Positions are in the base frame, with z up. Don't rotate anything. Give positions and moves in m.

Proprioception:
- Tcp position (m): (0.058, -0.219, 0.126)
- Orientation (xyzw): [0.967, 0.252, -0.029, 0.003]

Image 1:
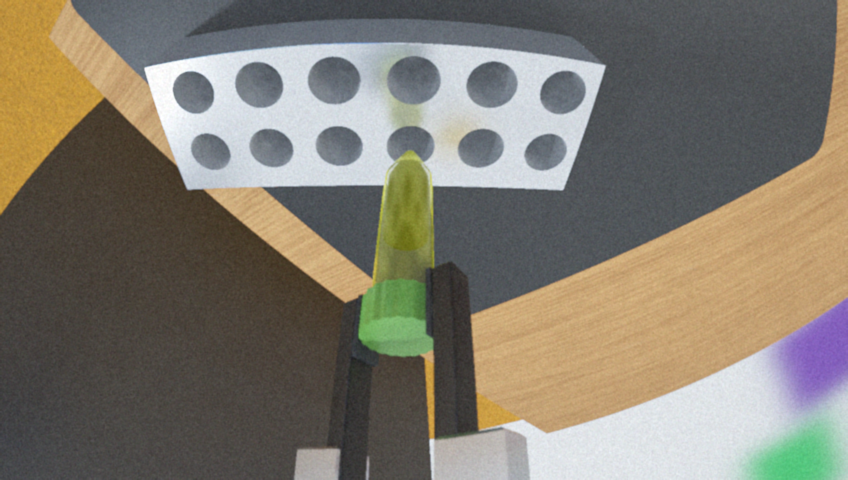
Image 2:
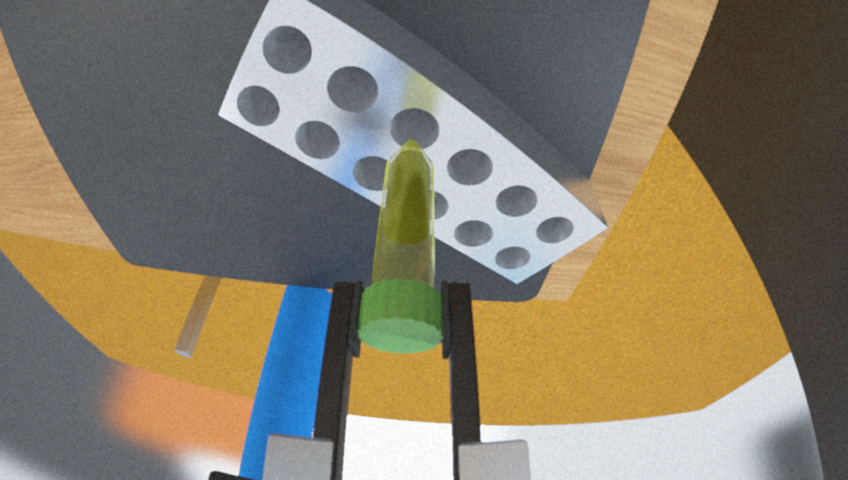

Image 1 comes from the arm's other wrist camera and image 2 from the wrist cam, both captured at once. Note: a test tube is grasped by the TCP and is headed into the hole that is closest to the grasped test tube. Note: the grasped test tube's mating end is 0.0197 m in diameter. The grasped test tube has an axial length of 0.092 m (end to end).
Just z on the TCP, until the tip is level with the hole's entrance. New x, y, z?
(0.058, -0.219, 0.117)
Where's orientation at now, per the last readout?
[0.967, 0.252, -0.029, 0.003]
